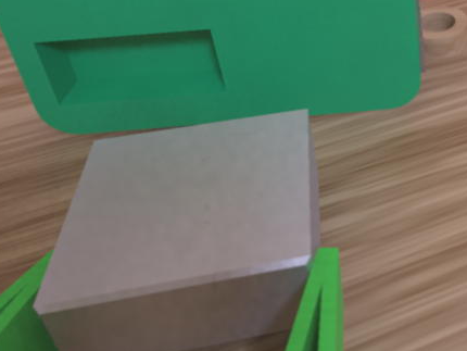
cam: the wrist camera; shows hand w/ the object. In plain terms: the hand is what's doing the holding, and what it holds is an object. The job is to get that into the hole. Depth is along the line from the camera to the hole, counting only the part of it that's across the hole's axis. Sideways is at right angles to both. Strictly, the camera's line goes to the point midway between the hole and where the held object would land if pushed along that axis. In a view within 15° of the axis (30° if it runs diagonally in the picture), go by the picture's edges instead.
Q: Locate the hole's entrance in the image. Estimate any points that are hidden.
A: (132,68)
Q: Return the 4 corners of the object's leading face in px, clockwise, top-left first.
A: (101,139), (303,109), (313,164), (123,195)
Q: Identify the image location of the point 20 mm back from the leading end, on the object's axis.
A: (201,234)
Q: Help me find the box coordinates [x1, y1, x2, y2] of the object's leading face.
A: [101, 109, 313, 195]
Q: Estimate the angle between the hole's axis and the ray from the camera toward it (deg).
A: 41
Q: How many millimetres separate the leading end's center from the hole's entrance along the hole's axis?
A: 28 mm
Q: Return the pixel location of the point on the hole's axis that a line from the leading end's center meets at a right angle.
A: (79,148)
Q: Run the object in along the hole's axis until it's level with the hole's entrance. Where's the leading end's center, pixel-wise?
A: (244,72)
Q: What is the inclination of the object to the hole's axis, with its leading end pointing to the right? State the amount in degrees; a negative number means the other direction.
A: -9
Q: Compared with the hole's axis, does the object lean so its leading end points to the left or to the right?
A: left
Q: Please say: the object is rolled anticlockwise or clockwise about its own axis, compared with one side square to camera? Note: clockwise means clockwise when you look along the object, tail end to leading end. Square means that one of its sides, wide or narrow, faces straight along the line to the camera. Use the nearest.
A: anticlockwise
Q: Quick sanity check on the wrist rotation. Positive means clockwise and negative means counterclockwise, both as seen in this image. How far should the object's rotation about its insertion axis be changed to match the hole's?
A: -2°
